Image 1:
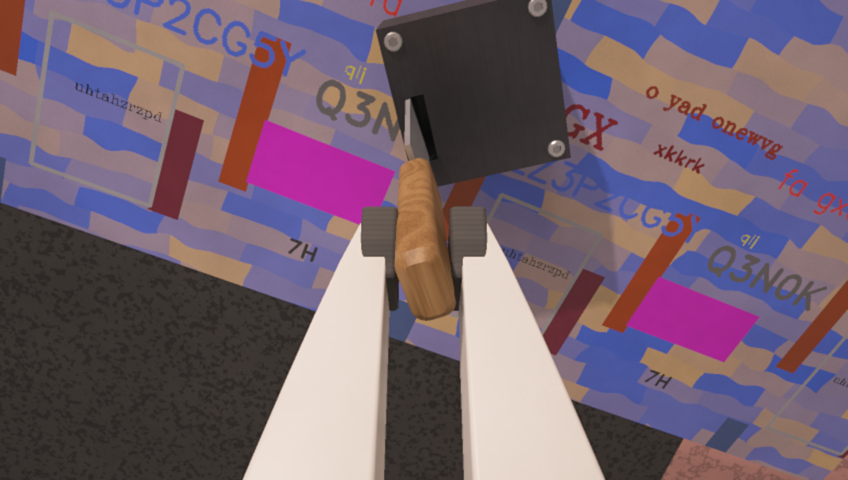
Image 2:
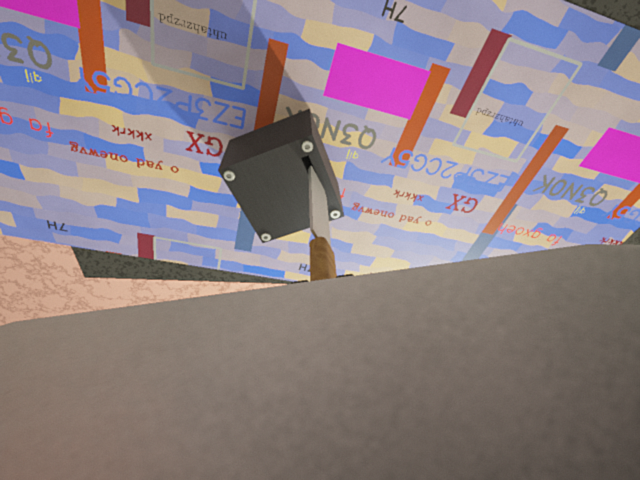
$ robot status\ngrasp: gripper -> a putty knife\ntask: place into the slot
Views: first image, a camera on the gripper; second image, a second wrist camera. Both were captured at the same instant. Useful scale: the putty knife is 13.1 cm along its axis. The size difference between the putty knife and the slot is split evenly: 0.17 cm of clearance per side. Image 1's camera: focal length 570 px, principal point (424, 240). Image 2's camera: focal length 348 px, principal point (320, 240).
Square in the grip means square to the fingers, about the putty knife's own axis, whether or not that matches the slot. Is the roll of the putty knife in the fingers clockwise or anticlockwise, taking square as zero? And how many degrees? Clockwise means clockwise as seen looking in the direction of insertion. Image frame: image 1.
18° anticlockwise
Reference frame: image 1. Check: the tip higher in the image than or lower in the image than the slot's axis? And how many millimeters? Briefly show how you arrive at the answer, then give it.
Tip at (417, 124), slot at (424, 128)
Gap along the axis ≈ 1.9 mm
Pushed straight in, it lands at (417, 123)
Its miss has a component of 5.8 px toward the top of the picture
Scale that way ≈ 2.49 px/mm
Offset = 5.8 / 2.49 = 2.3 mm
=> 2.3 mm higher
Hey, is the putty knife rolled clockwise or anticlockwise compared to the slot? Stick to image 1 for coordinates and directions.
anticlockwise
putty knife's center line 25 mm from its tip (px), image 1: (418, 140)
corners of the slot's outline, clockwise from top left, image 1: (410, 97), (423, 94), (438, 159), (425, 161)
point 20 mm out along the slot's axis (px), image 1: (425, 142)
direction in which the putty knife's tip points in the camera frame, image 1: [-0.02, -0.42, 0.91]
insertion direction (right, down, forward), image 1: [-0.01, -0.42, 0.91]
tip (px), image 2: (317, 178)
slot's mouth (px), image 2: (312, 174)
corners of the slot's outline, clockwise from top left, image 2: (300, 157), (308, 155), (322, 189), (315, 191)
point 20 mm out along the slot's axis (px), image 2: (313, 189)
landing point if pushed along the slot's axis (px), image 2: (317, 176)
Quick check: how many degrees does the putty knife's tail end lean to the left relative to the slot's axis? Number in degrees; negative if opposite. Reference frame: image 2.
1
